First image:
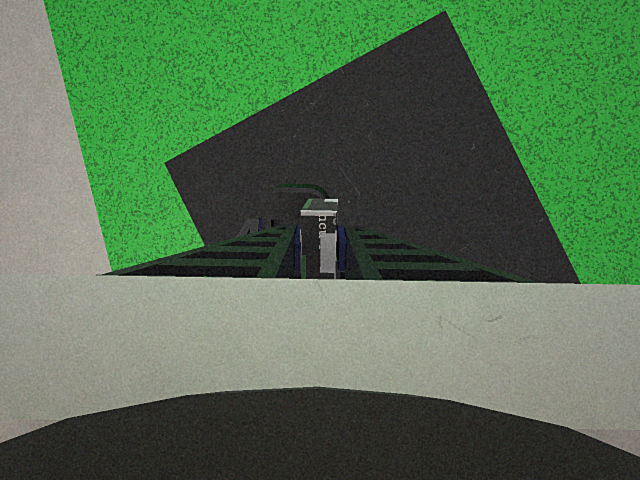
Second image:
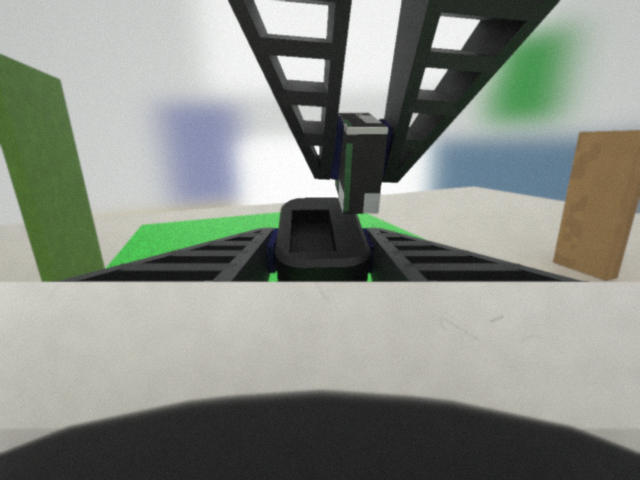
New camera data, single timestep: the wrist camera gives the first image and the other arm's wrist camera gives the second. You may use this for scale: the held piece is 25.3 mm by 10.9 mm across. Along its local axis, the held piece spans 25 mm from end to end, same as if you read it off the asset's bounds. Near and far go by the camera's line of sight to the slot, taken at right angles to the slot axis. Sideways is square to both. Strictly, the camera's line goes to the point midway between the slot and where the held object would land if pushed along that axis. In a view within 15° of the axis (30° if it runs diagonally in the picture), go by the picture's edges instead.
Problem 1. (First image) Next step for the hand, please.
Move the held piece 10.0 mm to the left and 15.4 mm away from the viewer. Then push it straight in.
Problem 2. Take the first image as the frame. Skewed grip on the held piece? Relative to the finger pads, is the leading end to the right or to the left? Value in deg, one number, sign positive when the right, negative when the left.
3.4
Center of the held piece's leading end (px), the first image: (322, 231)
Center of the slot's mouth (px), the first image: (287, 252)
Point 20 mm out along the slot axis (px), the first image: (278, 270)
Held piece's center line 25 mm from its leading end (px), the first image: (318, 251)
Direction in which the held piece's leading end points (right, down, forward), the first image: [0.06, -0.26, 0.96]
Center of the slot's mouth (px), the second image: (311, 228)
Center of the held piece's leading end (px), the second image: (354, 197)
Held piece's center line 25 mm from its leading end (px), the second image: (359, 120)
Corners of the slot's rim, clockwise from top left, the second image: (291, 209), (329, 209), (337, 251), (289, 252)
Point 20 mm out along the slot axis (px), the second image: (311, 165)
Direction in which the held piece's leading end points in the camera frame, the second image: [-0.01, 0.87, 0.49]
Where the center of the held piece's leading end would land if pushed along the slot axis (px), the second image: (353, 212)
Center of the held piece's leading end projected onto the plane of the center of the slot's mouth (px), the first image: (323, 227)
